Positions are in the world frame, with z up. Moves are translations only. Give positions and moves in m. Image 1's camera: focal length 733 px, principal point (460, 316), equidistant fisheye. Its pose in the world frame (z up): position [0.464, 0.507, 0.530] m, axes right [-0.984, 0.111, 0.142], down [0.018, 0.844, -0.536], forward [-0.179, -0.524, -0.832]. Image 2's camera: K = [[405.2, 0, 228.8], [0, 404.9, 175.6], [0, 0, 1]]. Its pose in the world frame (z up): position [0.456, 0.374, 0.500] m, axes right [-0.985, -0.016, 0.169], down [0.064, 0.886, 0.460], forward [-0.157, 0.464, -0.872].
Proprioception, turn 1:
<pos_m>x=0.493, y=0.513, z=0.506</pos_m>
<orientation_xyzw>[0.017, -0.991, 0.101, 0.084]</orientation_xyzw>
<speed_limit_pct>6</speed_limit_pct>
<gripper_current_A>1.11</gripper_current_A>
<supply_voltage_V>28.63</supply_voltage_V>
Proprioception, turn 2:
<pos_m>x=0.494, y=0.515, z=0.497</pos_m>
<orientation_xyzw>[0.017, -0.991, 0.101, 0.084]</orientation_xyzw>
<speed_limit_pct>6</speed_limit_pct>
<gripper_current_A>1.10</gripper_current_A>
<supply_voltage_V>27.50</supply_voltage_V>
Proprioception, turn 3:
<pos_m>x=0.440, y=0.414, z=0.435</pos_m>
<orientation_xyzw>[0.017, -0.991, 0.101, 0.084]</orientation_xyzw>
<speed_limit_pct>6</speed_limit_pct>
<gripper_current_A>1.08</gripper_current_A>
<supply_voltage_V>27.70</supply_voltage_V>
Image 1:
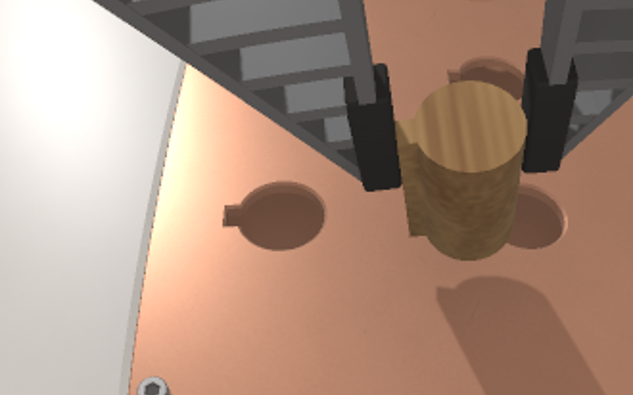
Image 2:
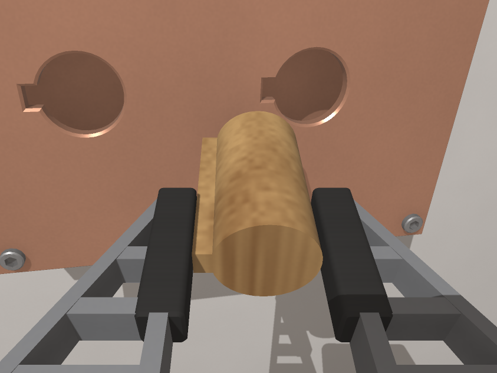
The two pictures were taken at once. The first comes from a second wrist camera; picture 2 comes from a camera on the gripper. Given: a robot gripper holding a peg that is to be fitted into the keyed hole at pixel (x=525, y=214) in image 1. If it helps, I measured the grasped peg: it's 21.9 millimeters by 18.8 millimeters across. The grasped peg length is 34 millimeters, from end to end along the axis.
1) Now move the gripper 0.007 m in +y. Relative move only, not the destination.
x=0.000, y=0.007, z=0.000
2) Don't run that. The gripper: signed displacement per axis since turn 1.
x=-0.053, y=-0.099, z=-0.071
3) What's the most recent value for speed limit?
6%
